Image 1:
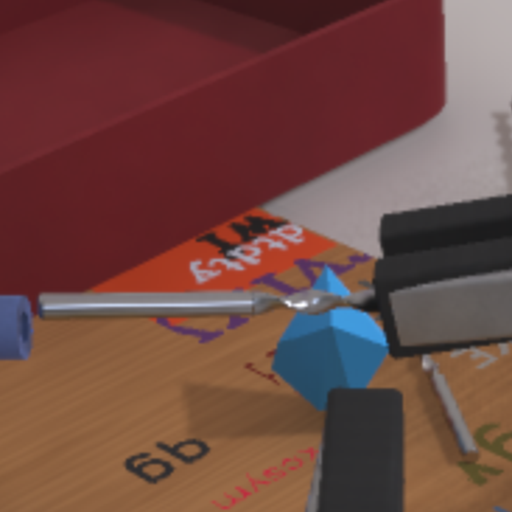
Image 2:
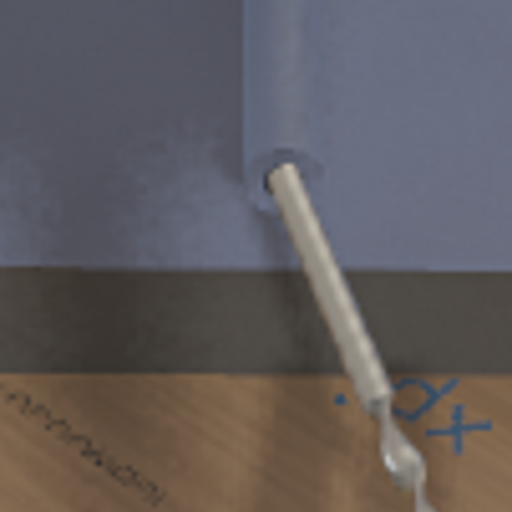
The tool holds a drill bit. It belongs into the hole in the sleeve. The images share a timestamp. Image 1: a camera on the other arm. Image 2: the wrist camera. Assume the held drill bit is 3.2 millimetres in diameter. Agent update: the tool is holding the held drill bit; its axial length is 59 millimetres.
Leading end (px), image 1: (38, 307)
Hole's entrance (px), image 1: (24, 327)
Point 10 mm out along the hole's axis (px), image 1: (105, 326)
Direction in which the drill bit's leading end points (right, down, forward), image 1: [-0.95, 0.05, -0.31]
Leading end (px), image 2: (282, 174)
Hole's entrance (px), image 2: (284, 182)
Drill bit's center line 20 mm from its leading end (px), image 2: (355, 348)
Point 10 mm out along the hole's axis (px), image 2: (284, 256)
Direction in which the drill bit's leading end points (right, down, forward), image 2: [-0.30, -0.85, 0.43]
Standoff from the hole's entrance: 2.2 mm
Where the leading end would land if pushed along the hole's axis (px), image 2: (282, 157)
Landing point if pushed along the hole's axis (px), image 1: (20, 307)

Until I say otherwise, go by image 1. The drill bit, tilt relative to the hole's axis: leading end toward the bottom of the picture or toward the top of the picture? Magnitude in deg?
1 degree down

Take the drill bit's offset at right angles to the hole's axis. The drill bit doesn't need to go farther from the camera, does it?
Yes, it does.

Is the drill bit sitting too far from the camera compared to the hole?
No

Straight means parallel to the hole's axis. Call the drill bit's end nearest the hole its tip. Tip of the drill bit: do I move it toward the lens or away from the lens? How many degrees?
Away from the lens, 21°

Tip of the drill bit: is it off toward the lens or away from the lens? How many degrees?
Toward the lens, 21°

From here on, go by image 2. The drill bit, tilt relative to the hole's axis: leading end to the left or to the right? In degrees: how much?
18 degrees left
